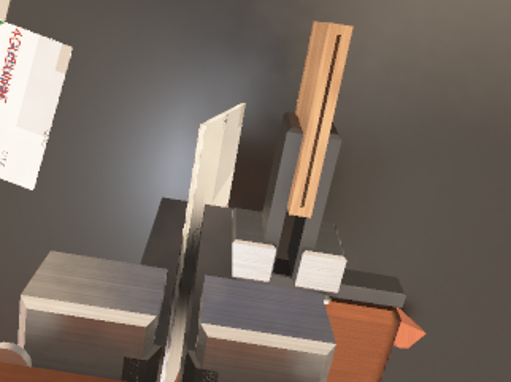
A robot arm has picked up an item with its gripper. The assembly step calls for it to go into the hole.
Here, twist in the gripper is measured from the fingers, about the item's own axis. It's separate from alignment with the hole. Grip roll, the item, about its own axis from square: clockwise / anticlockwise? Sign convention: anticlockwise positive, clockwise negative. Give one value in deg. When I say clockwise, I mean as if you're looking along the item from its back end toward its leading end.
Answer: 0
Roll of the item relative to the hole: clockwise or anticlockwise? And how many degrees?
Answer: 0 deg
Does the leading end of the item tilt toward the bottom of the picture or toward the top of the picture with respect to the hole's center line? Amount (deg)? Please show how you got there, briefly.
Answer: Leading end at (228, 194)
50 mm back along its center line: (205, 234)
If it were straight, that would be at (228, 253)
The difference has a component of 18.0 px toward the top of the picture
At about 4.22 px/mm, that's 18.0 / 4.22 = 4.3 mm
Its back end leans asin(4.3 / 50) = 5° that way, so its leading end points toward the bottom of the picture
So: Down, 5 deg
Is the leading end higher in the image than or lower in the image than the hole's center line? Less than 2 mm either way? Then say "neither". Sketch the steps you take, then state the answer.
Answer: Leading end at (228, 194), hole at (319, 125)
Gap along the axis ≈ 17.7 mm
Pushed straight in, it lands at (228, 180)
Its miss has a component of 55.9 px toward the bottom of the picture
Scale that way ≈ 3.11 px/mm
Offset = 55.9 / 3.11 = 18.0 mm
So: Lower
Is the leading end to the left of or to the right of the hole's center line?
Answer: Left
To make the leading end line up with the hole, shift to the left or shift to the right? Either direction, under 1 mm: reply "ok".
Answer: Right
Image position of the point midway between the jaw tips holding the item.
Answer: (189, 253)
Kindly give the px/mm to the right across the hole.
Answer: 3.2
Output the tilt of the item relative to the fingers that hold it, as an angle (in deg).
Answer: 9 deg
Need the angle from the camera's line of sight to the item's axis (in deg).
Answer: 12 deg
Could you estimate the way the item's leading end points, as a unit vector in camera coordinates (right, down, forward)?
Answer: [0.14, -0.24, 0.96]
